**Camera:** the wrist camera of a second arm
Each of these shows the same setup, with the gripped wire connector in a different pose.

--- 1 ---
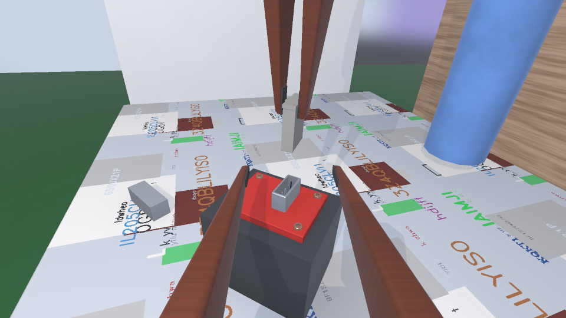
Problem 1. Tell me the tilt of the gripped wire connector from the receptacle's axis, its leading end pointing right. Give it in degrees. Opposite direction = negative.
0
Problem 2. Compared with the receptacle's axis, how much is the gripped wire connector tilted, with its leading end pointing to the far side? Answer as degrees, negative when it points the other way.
0
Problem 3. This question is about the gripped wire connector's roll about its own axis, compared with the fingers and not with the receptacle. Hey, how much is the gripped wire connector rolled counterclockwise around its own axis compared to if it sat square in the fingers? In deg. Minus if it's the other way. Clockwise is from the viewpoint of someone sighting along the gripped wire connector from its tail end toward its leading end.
7
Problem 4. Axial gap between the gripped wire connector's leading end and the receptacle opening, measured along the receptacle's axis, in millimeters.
26.6 mm

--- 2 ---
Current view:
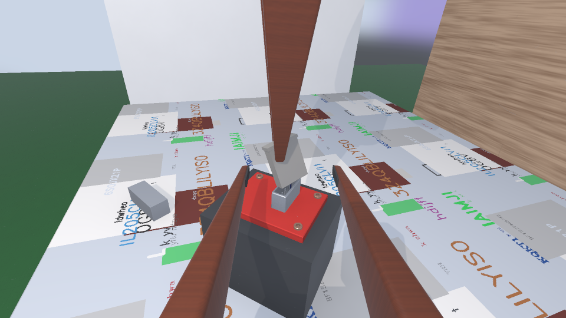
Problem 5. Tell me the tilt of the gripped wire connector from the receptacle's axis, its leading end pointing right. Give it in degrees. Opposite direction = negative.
20
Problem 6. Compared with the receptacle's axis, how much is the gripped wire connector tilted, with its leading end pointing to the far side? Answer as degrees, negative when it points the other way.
-8
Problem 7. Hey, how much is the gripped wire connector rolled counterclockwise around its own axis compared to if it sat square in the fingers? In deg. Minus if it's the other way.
29
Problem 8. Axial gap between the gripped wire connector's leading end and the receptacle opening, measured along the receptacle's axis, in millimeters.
2.9 mm

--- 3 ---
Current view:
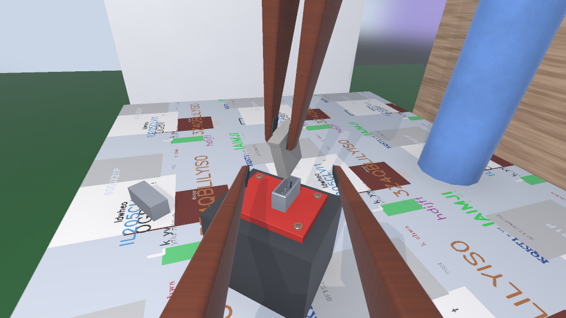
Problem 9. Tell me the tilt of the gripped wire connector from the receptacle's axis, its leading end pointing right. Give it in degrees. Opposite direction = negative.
12
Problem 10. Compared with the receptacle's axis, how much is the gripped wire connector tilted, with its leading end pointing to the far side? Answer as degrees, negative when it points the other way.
11
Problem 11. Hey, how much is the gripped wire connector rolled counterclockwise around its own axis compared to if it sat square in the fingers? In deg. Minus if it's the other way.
2
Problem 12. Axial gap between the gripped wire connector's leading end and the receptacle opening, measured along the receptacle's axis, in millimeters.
11.3 mm

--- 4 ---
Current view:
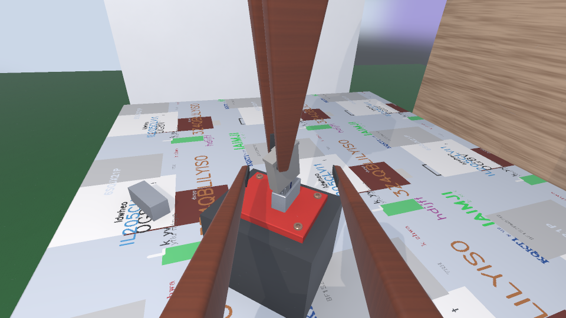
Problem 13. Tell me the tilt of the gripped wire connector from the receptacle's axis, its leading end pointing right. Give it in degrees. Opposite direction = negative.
7
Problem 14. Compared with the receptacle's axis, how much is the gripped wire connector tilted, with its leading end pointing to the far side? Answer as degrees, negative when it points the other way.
17
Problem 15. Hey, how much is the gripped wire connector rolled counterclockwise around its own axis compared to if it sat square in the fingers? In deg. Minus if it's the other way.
27
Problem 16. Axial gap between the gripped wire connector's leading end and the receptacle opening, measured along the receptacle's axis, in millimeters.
4.6 mm

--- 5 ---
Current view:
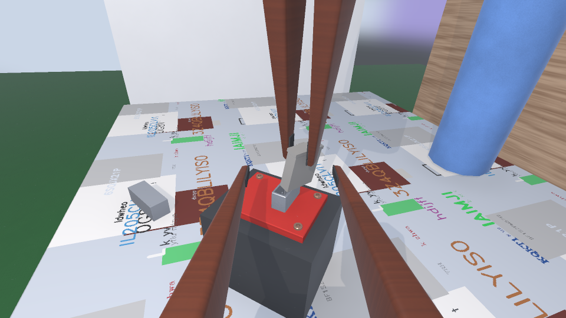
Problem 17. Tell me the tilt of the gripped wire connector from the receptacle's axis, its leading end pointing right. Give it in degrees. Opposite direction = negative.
-8
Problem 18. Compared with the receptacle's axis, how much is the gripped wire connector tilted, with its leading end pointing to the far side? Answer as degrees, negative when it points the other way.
4
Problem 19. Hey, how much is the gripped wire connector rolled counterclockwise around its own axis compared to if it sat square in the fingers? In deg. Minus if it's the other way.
-23
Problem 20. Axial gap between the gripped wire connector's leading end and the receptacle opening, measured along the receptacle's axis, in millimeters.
3.7 mm

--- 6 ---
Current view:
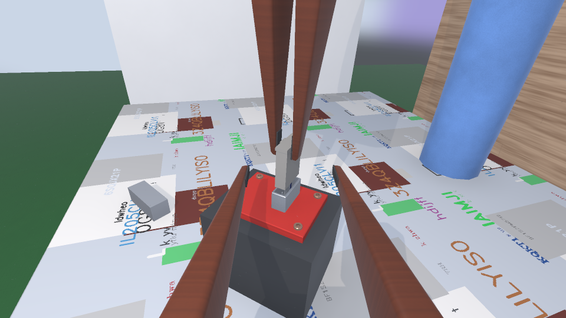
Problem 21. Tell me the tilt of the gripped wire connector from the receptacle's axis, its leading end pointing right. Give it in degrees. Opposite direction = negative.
0
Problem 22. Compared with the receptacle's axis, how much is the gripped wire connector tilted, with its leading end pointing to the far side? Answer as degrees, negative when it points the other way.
0
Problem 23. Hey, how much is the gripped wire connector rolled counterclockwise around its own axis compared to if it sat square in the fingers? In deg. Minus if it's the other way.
0
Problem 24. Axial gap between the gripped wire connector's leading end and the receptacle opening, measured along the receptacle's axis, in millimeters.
3.4 mm
